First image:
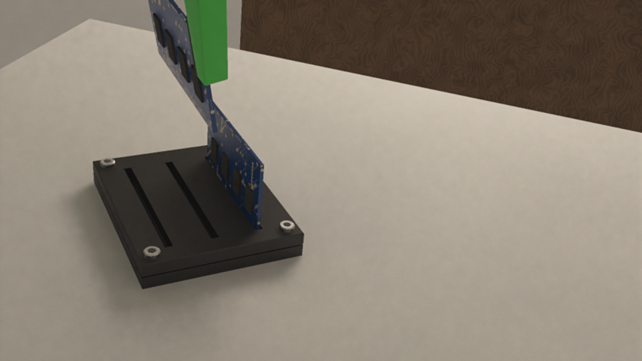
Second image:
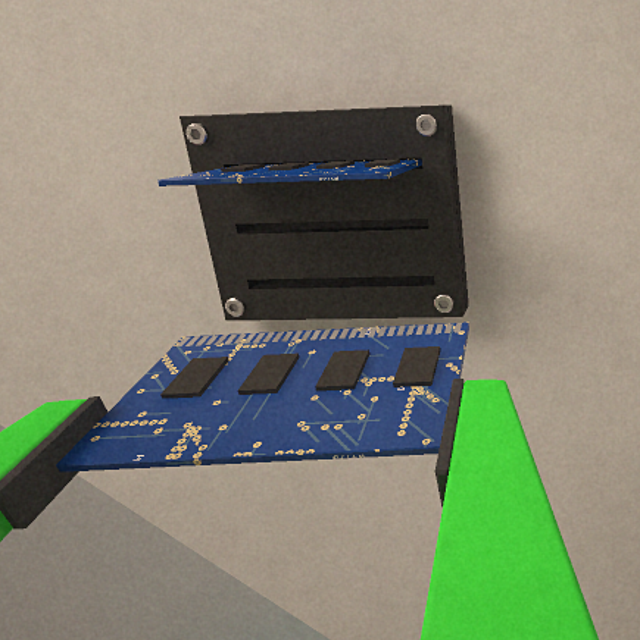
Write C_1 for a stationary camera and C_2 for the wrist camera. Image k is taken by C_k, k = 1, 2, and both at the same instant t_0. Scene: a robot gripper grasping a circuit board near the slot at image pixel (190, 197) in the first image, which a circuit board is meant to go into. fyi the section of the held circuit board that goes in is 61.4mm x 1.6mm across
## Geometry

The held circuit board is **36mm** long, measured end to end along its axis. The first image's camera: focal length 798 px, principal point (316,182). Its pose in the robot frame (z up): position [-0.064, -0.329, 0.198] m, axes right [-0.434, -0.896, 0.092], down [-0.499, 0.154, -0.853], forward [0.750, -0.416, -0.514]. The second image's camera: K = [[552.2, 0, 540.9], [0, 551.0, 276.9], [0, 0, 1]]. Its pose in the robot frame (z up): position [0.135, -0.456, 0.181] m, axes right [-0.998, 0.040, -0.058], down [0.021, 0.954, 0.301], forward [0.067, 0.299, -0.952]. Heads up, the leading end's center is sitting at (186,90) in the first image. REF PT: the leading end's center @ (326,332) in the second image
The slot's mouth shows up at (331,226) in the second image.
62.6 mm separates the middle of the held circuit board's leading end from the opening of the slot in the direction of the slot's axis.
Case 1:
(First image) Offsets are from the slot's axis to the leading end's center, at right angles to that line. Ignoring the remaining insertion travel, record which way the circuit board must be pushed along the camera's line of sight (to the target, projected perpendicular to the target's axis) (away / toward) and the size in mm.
Away, 26.3 mm

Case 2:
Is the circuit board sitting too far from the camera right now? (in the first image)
No

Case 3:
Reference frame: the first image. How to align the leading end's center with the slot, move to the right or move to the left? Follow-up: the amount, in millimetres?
2.1 mm right

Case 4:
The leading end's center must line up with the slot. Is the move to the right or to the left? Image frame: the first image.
right

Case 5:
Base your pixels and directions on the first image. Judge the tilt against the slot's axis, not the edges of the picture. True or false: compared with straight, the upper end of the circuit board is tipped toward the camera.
True

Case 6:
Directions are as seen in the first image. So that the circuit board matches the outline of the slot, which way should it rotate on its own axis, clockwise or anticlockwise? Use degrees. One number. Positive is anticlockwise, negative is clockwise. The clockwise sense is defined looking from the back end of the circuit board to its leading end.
0

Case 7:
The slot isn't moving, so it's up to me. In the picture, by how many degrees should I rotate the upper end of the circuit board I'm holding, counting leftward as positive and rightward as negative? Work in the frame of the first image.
-9°
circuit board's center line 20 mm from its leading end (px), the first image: (177,40)
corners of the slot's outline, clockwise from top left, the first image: (164,162), (172,161), (219,237), (211,238)
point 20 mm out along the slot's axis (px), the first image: (190,156)
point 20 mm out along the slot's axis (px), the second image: (301,241)
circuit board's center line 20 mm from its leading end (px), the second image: (290,393)
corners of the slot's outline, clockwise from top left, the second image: (235,224), (427,218), (429,229), (237,234)
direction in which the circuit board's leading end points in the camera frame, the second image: [-0.02, -0.47, 0.88]
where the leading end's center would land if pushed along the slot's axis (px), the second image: (409,255)
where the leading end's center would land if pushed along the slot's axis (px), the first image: (184,232)
